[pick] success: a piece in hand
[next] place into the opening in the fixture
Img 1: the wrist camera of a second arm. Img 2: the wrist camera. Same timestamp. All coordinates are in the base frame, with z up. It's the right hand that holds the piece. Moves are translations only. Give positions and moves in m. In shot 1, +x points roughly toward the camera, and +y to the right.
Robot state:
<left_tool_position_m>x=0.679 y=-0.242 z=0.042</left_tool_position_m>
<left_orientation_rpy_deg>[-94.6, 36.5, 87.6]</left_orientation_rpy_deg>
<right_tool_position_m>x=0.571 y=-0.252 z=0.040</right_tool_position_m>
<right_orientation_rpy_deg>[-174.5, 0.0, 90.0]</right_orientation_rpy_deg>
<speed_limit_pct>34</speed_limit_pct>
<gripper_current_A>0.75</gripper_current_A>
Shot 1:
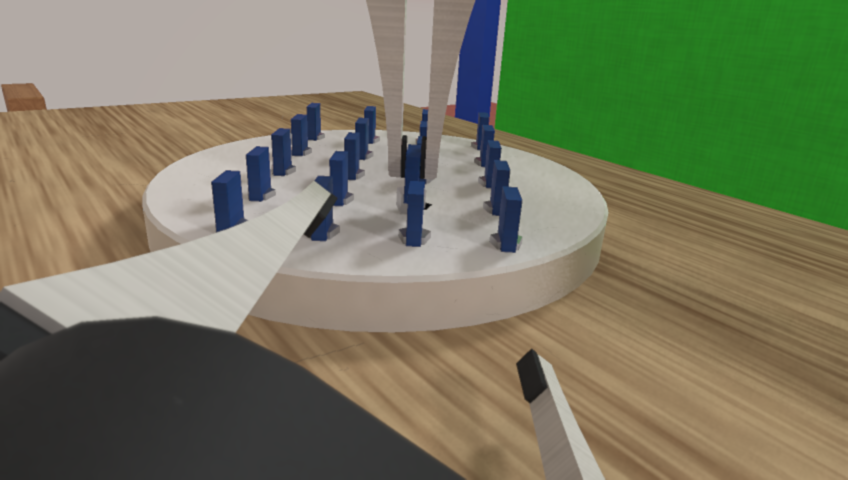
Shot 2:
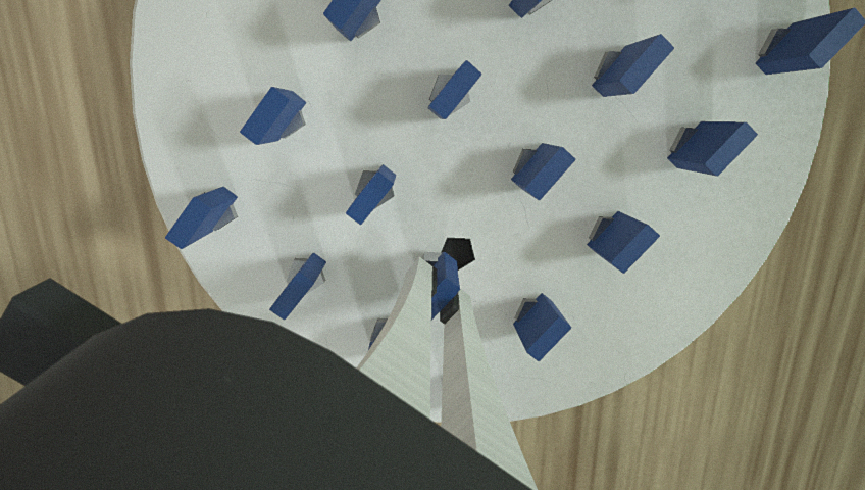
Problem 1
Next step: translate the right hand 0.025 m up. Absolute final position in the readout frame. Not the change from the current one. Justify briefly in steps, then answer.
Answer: Now at x=0.571 y=-0.252 z=0.040
Move by x=0.000 y=0.000 z=0.025
x: 0.571 + 0.000 = 0.571
y: -0.252 + 0.000 = -0.252
z: 0.040 + 0.025 = 0.065
Answer: x=0.571 y=-0.252 z=0.065
